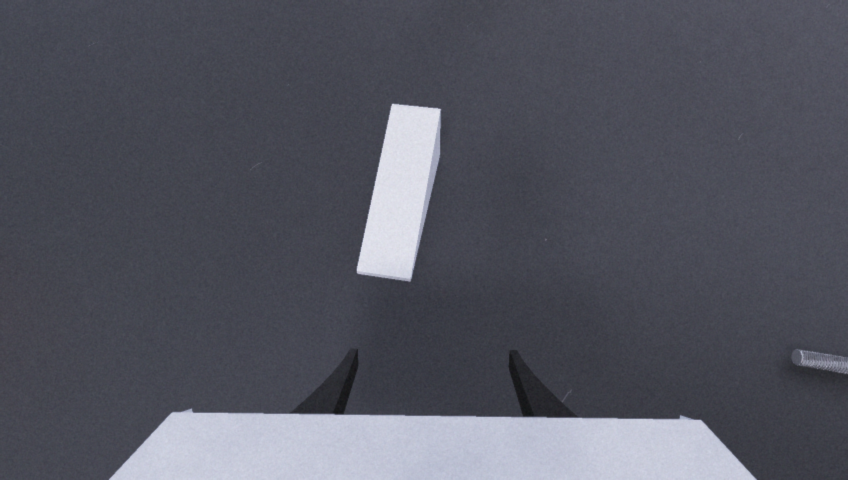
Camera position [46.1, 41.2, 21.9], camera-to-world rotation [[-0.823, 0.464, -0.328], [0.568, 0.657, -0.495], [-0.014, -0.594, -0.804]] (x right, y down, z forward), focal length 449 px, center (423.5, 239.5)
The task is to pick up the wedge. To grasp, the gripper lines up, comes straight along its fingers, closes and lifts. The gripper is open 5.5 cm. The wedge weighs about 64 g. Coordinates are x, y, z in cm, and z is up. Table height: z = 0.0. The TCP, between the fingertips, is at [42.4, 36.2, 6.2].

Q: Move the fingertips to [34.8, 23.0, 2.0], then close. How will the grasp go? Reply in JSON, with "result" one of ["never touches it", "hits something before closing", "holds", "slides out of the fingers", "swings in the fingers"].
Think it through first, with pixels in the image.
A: Open fingertips: [368, 155] and [453, 155]
Their height above the table: 2.0 cm
Way in: clear.
The fingers overlap it by 1.6 cm from their tips.
Width at the pads: 3.3 cm
Once gripped, the pads press on it about 10° from head-on.
Weight: about 64 g
Center of mass: [406, 177]
The pads can hold that.
Answer: {"result": "holds"}
